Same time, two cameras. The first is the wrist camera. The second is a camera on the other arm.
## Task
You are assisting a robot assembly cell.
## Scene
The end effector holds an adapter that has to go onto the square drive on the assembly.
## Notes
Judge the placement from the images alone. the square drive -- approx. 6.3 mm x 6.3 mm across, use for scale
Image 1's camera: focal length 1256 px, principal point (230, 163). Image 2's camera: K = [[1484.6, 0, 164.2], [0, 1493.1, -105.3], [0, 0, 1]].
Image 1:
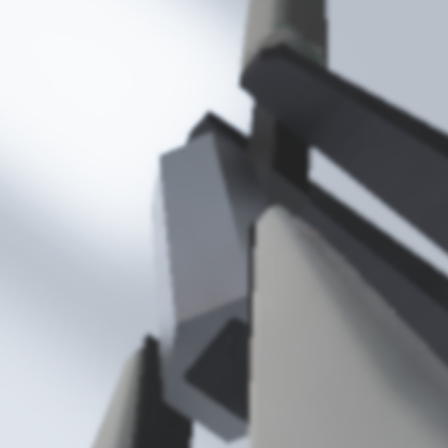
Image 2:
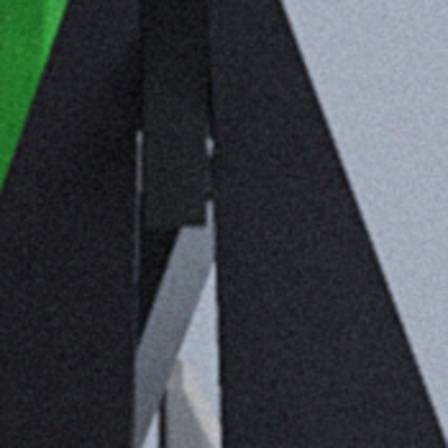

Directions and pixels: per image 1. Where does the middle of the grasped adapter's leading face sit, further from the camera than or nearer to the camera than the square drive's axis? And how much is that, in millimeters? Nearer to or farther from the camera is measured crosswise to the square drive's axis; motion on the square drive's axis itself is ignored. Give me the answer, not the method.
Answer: 4 mm nearer

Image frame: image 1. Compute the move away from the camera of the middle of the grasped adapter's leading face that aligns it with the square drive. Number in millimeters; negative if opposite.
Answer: 4

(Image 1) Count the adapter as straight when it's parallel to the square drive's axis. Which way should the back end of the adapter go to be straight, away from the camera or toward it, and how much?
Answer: Away from the camera, 11 degrees.

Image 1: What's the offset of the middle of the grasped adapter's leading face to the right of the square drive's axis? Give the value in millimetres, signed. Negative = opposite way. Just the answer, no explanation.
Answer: -9

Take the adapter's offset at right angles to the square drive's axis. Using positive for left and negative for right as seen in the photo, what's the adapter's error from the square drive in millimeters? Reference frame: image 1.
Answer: +9 mm

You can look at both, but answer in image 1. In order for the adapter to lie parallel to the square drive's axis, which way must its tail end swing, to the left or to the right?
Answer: left
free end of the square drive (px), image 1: (275, 202)
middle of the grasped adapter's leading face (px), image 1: (202, 186)
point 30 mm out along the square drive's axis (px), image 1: (266, 345)
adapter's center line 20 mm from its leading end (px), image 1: (214, 245)
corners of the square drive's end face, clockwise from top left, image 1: (271, 169), (312, 199), (278, 234), (238, 204)
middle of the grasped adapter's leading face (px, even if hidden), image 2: (183, 173)
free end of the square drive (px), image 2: (174, 202)
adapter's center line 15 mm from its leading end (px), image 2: (152, 264)
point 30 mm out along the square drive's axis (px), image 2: (173, 389)
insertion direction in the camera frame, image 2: [0.00, -0.81, -0.59]
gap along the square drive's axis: 6 mm
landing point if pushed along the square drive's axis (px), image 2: (184, 130)
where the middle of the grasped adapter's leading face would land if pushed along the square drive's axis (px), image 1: (206, 161)
